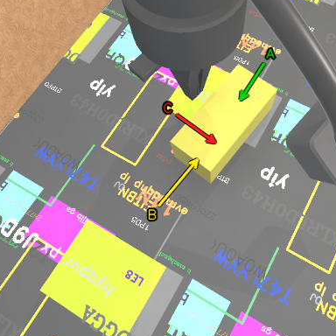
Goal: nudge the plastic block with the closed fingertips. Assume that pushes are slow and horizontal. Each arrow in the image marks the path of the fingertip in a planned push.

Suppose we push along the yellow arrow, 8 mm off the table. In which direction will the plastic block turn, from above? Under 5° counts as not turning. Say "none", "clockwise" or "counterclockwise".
none
